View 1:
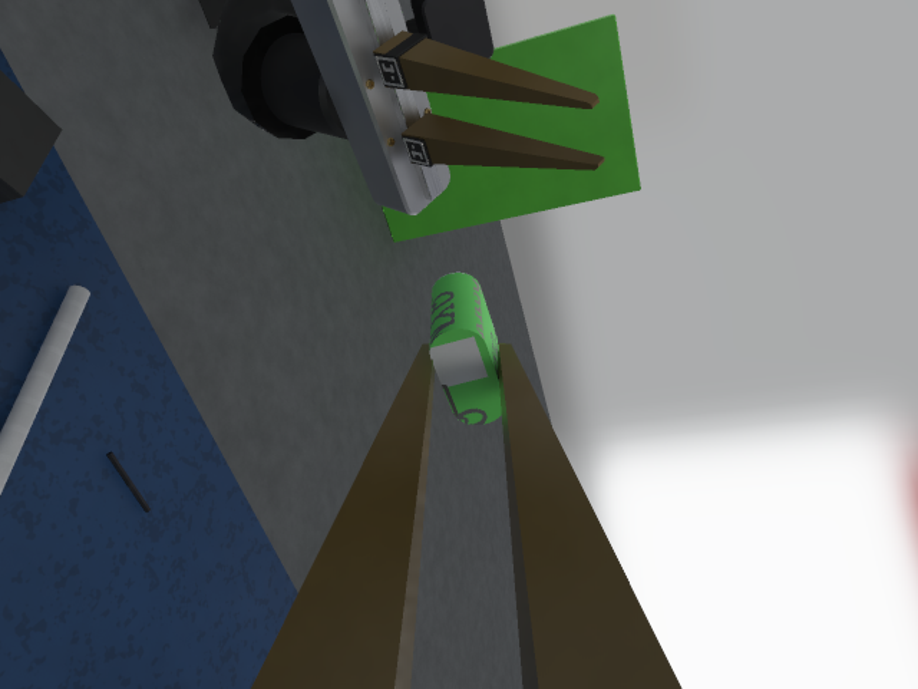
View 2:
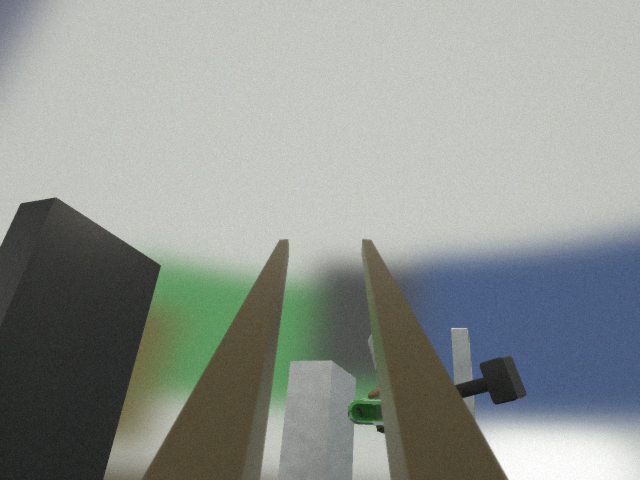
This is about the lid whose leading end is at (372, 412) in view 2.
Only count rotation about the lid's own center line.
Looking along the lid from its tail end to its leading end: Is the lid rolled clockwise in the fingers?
no
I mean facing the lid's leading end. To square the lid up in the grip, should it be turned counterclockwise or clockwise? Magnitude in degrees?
16.5 deg counterclockwise
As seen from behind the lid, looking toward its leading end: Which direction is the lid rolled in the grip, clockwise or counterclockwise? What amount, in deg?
16.5 deg counterclockwise
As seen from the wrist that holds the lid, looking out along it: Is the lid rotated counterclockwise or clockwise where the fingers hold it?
counterclockwise
